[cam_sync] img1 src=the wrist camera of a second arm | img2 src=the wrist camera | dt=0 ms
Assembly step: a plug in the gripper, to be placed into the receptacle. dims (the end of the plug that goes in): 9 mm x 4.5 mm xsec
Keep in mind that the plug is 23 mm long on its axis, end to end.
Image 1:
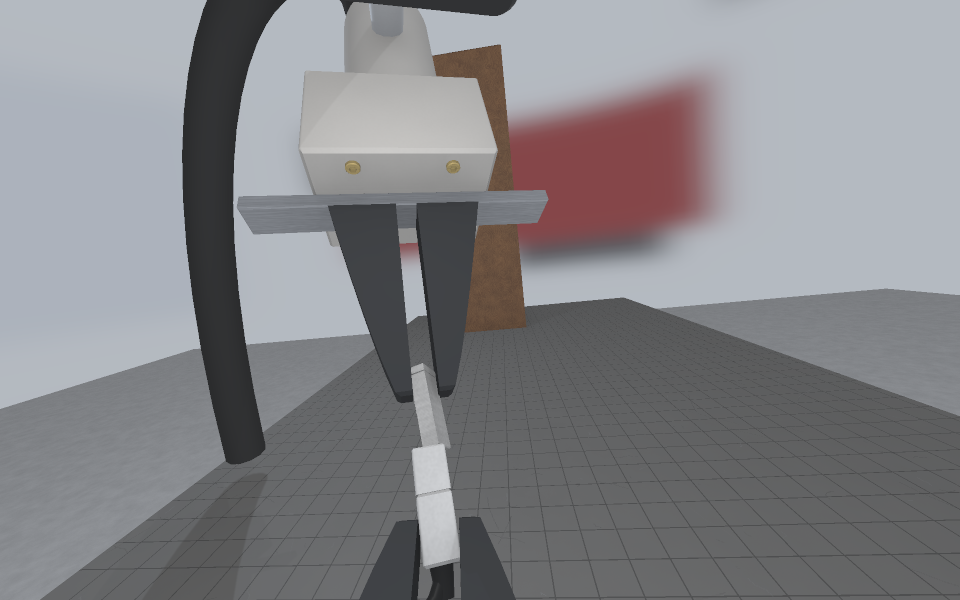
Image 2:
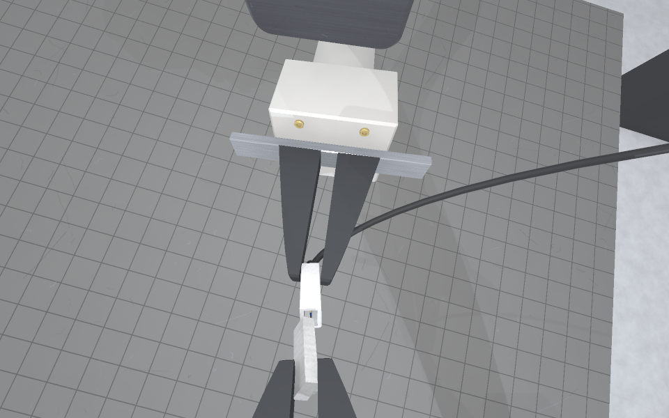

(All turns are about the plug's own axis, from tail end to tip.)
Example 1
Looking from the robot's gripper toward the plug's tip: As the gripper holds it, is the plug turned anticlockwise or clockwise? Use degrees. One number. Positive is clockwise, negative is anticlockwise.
25.4
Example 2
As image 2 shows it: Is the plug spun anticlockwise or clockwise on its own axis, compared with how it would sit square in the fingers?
Clockwise
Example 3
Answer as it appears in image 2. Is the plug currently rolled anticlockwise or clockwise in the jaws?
Clockwise
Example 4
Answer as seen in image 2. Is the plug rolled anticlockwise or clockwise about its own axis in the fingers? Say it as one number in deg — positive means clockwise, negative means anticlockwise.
25.4
